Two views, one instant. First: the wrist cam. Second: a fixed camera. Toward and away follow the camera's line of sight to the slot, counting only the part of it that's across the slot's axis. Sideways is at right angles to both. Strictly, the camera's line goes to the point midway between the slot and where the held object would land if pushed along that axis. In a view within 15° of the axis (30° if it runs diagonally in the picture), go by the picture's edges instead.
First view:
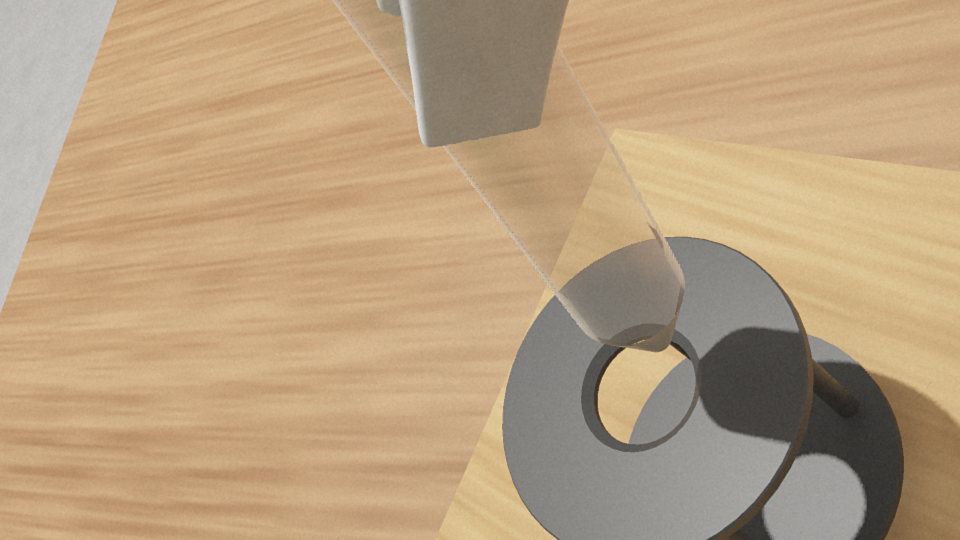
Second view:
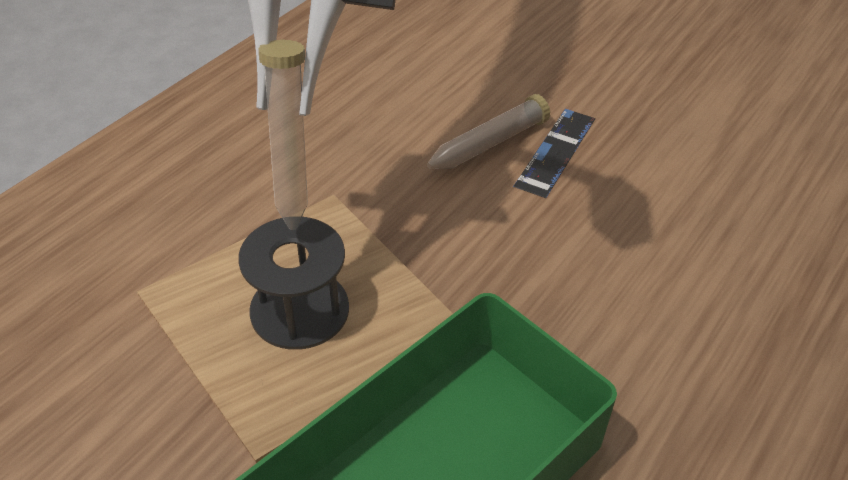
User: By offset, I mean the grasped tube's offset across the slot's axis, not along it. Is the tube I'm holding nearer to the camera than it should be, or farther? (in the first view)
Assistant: It's nearer than it should be.
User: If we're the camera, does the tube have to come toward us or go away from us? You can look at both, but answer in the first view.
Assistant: away from us
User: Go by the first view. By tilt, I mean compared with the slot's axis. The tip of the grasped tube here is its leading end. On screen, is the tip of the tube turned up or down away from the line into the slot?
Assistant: down
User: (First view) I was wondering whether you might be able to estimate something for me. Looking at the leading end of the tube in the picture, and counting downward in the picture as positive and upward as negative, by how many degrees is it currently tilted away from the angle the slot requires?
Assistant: +10.2°
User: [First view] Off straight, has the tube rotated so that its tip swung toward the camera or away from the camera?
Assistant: Away from the camera
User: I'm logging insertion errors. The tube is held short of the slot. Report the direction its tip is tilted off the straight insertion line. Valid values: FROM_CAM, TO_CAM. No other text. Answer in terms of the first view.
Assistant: FROM_CAM
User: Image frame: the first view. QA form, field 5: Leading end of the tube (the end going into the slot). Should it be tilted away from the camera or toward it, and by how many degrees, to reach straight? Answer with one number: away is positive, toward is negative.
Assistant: -5.4°
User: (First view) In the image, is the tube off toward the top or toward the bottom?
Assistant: Top
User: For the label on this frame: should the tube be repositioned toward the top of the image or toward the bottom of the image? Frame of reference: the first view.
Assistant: Bottom
